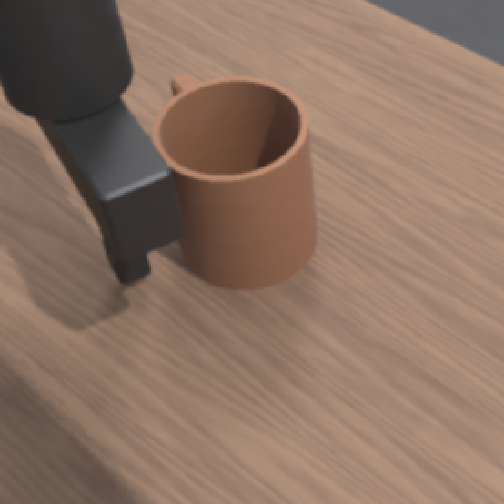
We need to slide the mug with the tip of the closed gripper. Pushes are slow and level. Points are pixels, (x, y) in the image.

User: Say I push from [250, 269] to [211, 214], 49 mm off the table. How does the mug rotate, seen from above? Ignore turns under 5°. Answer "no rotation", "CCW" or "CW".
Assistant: CW
